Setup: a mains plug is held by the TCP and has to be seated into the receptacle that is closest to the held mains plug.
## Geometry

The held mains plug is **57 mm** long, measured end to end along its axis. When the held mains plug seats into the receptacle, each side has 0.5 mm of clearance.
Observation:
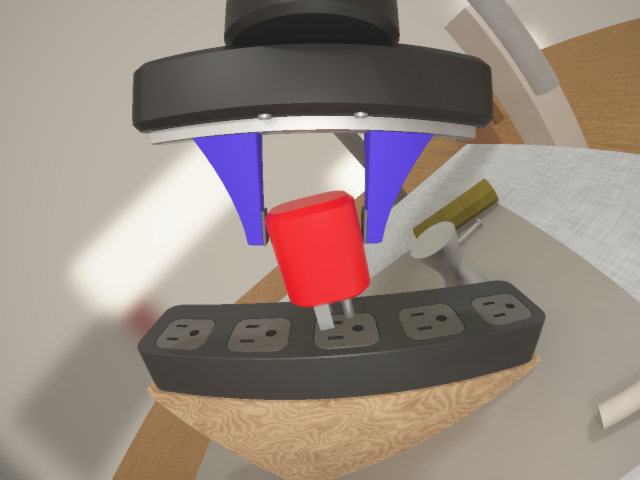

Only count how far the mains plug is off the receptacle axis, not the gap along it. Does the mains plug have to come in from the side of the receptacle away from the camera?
No
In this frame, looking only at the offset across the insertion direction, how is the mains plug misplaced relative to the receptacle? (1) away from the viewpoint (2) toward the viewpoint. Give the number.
2
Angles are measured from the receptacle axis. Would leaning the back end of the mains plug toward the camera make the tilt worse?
Yes
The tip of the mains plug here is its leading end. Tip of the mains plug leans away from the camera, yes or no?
Yes
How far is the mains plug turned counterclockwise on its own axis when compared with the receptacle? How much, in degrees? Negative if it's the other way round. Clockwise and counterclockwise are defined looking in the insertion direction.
2.3
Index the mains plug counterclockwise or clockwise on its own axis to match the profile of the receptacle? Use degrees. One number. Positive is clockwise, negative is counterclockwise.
2.3
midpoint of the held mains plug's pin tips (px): (337, 318)
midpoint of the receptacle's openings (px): (345, 329)
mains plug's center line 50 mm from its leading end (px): (311, 216)
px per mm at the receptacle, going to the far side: 1.2
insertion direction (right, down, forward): [0.09, 0.95, 0.30]
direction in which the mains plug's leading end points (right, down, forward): [0.24, 0.92, 0.32]
